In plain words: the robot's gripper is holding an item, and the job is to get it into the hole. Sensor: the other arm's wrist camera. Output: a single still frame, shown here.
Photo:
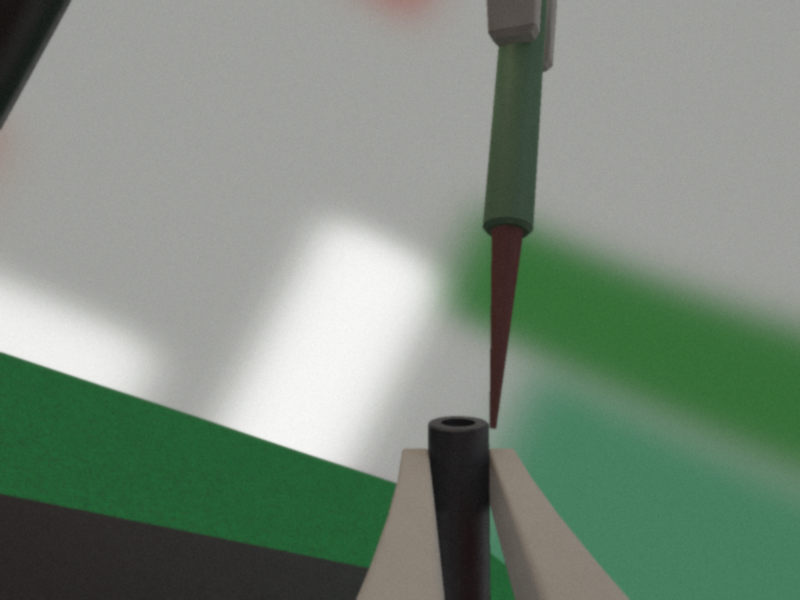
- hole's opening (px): [458, 422]
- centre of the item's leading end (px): [492, 428]
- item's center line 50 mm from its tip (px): [509, 208]
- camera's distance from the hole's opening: 13.5 cm
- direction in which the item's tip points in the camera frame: [-0.12, 0.95, -0.30]
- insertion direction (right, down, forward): [0.01, 1.00, 0.03]
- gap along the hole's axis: 1.0 mm
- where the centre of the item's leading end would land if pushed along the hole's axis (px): [492, 433]
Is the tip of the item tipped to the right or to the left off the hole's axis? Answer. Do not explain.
left
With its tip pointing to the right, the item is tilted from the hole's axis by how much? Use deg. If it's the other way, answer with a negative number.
-5
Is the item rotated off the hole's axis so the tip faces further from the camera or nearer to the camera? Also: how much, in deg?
nearer, 20 degrees
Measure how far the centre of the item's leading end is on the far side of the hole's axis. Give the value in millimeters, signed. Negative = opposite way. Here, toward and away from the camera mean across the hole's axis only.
-8.7
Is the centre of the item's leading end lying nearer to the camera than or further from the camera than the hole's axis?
nearer
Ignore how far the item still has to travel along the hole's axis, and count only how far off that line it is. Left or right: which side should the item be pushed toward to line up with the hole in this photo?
left
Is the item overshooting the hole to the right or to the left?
right
